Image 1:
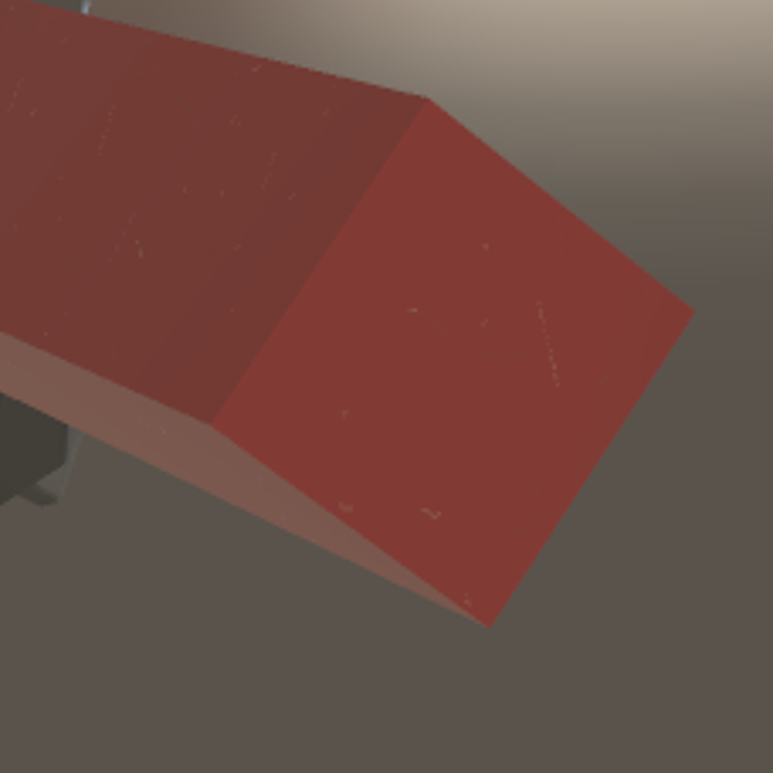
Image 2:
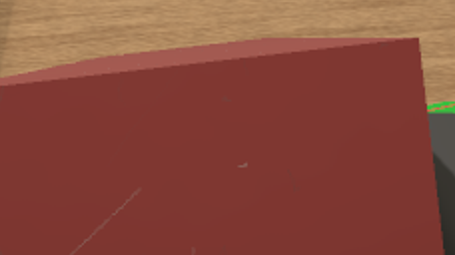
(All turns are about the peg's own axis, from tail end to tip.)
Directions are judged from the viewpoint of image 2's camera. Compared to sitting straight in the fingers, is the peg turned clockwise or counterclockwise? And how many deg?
counterclockwise, 6.6°
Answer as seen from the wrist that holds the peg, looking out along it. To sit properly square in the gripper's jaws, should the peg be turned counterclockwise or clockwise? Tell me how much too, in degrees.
clockwise, 6.6°
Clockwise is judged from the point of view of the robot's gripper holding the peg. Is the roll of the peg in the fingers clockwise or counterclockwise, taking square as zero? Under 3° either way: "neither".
counterclockwise
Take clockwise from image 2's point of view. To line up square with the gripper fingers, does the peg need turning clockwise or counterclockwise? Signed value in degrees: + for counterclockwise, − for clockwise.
-6.6
